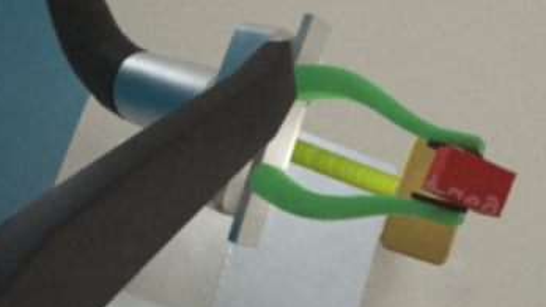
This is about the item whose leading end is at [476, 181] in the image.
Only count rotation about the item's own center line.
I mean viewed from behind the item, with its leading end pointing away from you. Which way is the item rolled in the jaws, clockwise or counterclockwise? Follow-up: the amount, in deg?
Counterclockwise, 5.5°

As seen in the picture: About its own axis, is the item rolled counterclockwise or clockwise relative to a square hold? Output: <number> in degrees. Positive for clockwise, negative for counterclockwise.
5.5

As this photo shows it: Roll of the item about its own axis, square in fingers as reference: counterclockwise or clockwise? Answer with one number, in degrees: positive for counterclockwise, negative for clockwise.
-5.5
